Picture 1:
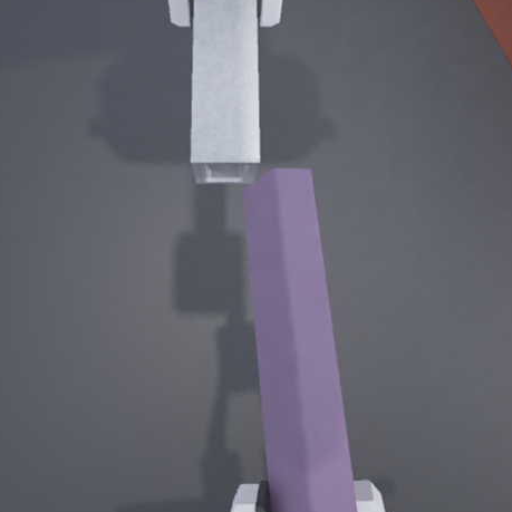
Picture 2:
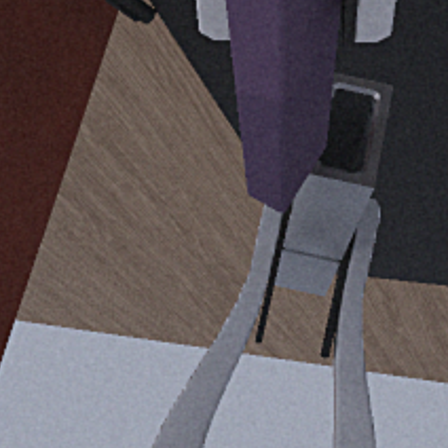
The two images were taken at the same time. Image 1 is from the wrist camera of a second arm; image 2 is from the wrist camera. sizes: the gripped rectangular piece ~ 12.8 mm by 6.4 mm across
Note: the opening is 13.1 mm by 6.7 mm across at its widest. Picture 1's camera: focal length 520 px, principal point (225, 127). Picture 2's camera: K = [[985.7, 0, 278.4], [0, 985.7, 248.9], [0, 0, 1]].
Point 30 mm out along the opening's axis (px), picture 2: (384, 21)

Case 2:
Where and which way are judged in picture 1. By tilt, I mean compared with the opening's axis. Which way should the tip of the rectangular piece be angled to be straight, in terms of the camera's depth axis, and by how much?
Toward the camera, 3°

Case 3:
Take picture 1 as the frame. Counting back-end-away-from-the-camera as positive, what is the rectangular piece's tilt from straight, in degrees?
-3 degrees
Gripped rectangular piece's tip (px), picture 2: (287, 167)

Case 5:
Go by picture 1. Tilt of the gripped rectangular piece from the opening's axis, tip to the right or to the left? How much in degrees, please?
4 deg left

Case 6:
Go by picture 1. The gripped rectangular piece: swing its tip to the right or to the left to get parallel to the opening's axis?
Right
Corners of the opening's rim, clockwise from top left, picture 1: (204, 165), (245, 165), (243, 181), (207, 181)
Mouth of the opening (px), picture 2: (348, 128)
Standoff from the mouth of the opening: 3.1 mm

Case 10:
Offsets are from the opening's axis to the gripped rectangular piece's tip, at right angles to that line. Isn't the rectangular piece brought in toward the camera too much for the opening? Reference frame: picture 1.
Yes
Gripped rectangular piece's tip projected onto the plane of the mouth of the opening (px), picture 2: (285, 176)
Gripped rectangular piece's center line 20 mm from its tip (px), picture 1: (290, 318)

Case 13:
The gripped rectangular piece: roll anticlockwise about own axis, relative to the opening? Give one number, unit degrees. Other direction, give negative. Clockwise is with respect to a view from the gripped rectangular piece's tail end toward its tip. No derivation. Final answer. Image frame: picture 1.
-19
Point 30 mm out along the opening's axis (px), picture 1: (225, 361)
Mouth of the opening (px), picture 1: (225, 173)
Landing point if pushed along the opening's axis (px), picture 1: (274, 160)
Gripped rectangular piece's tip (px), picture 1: (275, 180)

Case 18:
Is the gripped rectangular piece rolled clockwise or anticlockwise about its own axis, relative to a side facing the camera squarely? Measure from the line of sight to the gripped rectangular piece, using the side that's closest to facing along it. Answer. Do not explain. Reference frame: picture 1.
Clockwise

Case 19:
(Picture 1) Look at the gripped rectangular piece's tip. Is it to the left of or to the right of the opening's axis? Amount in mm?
8.1 mm right
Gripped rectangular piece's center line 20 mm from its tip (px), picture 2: (287, 110)

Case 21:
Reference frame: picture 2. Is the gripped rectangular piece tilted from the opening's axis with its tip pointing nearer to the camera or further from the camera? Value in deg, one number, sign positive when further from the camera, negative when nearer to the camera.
3
